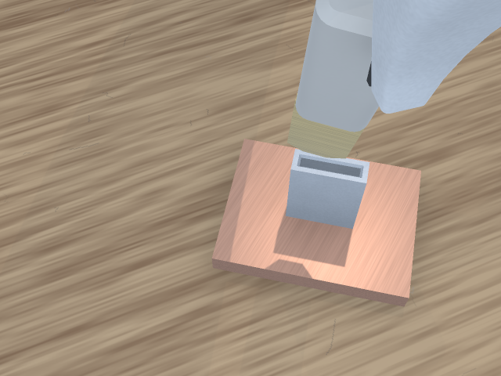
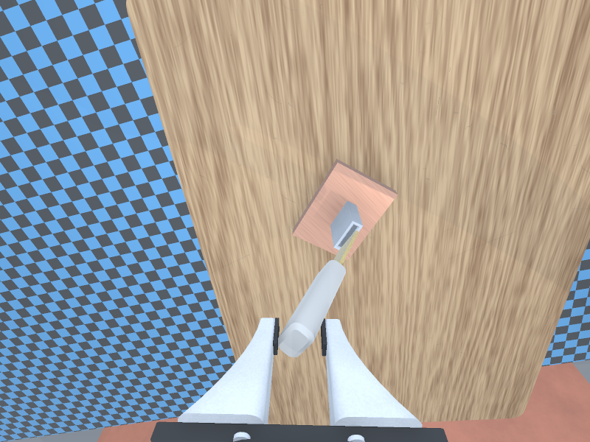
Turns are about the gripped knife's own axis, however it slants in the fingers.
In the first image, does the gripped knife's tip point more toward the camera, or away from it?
away

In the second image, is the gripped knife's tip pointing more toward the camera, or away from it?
away

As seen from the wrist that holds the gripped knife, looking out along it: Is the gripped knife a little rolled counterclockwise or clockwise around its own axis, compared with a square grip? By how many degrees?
clockwise, 32.9 degrees
